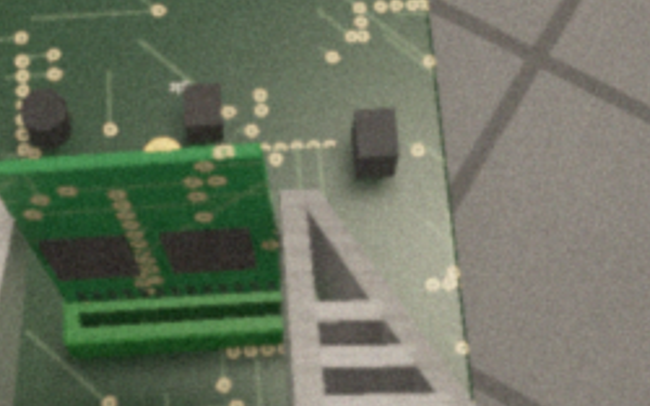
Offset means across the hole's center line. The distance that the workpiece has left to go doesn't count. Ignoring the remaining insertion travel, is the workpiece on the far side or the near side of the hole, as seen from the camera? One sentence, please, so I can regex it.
It is on the near side.

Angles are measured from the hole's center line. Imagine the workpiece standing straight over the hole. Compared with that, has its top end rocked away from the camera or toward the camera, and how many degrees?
Away from the camera, 4 degrees.

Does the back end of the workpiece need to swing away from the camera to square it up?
No

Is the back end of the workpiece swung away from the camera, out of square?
Yes

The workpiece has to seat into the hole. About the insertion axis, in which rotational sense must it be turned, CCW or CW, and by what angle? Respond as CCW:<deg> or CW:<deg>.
CCW:2

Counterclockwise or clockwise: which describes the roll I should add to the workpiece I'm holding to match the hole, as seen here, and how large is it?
Counterclockwise, 2°.

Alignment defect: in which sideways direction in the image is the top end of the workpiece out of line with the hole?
Left
